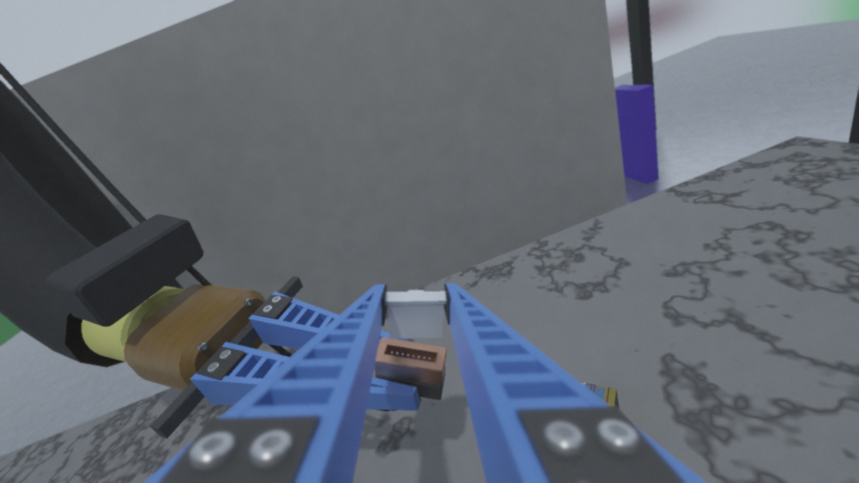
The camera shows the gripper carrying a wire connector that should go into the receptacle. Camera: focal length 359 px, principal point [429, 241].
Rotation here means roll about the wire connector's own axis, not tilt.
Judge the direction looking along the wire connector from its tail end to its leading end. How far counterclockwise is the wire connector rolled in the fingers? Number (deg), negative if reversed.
0

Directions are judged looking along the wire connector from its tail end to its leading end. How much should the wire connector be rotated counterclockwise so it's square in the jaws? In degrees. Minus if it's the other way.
0

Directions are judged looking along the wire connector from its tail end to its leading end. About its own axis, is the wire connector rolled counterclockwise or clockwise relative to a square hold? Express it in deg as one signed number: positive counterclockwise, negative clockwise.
0

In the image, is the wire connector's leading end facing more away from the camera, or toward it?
away
